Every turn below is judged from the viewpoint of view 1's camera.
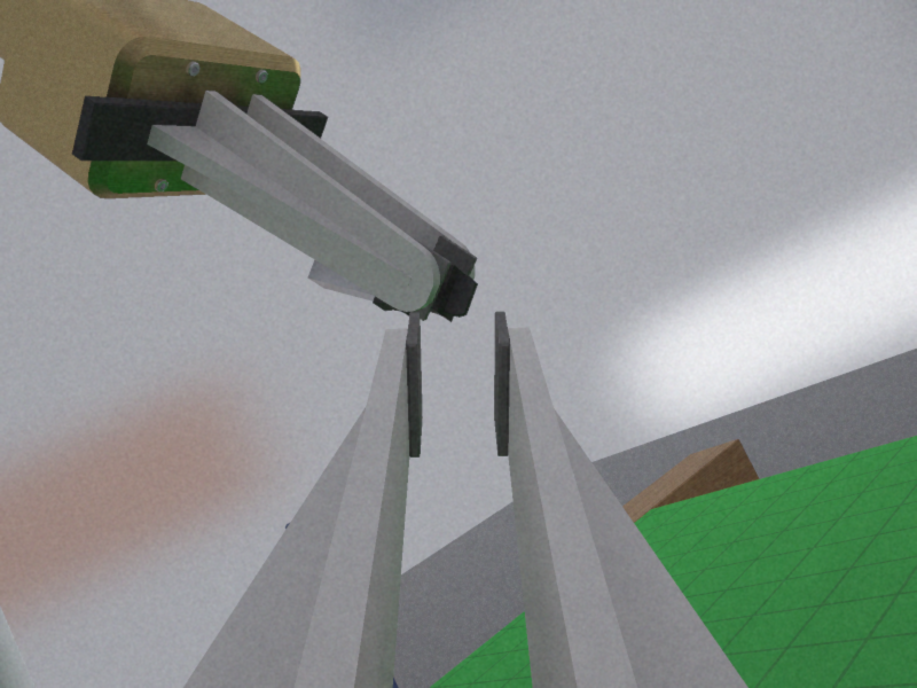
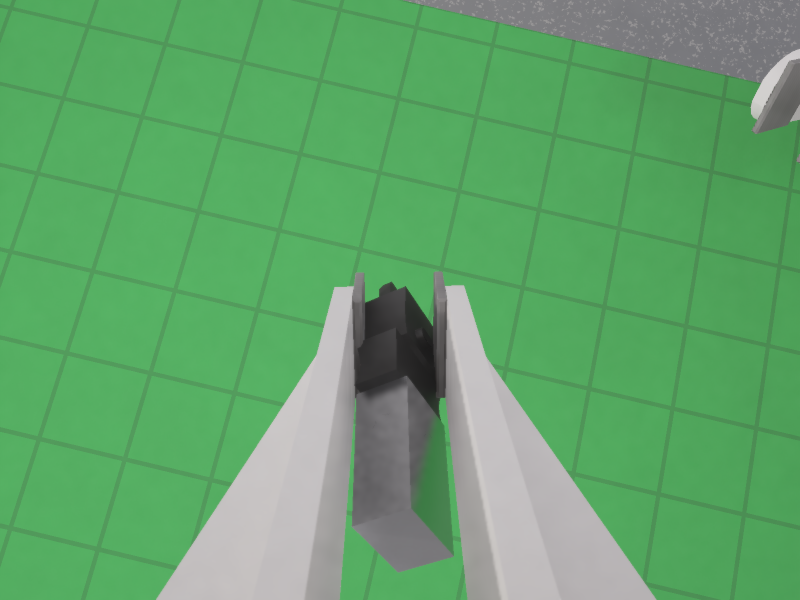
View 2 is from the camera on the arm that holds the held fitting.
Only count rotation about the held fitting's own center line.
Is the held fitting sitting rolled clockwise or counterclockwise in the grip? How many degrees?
clockwise, 27°
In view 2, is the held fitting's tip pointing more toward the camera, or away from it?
away
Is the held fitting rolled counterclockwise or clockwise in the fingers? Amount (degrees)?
clockwise, 27°
